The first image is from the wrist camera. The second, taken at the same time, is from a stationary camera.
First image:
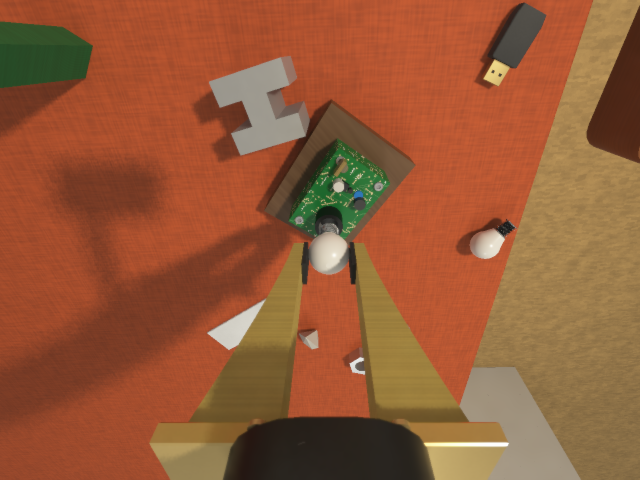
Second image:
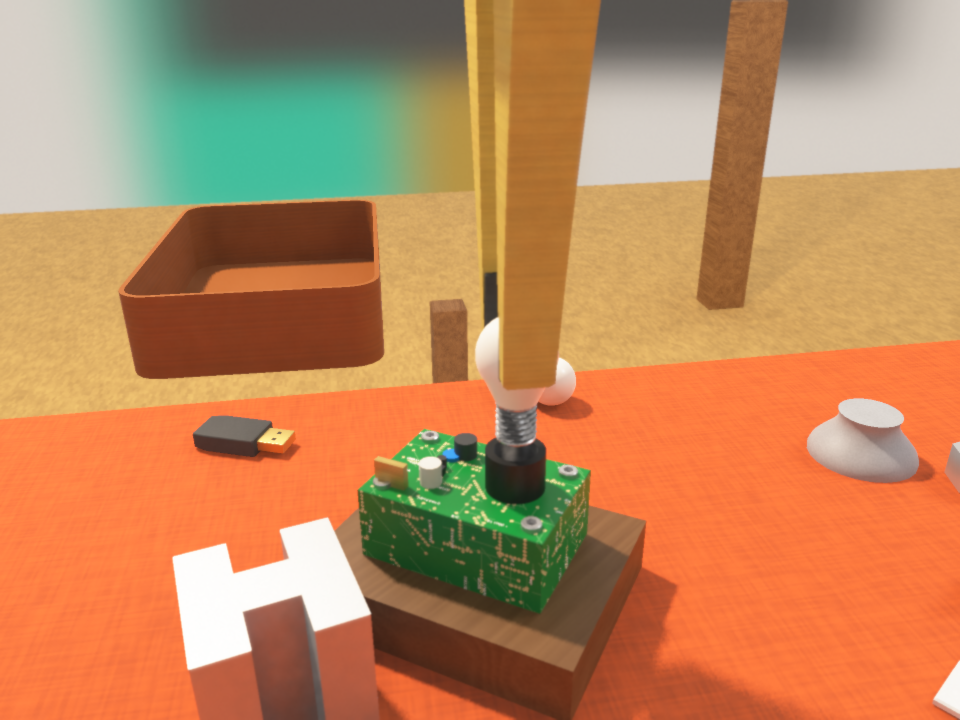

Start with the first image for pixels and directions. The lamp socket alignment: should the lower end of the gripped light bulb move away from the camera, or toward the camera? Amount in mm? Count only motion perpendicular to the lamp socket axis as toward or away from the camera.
0 mm
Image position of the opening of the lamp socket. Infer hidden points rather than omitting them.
(328, 227)
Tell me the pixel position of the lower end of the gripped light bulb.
(328, 230)
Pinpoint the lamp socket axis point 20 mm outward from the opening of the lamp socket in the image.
(328, 244)
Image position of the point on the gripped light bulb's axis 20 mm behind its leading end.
(328, 247)
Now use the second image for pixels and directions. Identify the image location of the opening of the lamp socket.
(515, 449)
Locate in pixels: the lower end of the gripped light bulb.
(515, 436)
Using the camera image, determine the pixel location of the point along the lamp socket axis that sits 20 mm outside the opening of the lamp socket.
(516, 388)
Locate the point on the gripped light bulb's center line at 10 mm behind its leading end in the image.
(516, 406)
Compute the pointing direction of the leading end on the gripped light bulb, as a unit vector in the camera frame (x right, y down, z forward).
[0.01, 0.90, 0.43]
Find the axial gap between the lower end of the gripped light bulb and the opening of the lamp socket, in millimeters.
4
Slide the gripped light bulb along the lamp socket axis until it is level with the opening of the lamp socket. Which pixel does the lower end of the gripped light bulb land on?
(515, 449)
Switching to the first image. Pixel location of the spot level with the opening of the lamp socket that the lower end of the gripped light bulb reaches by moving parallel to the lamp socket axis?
(328, 227)
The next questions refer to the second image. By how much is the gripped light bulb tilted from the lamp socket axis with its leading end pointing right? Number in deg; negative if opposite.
0
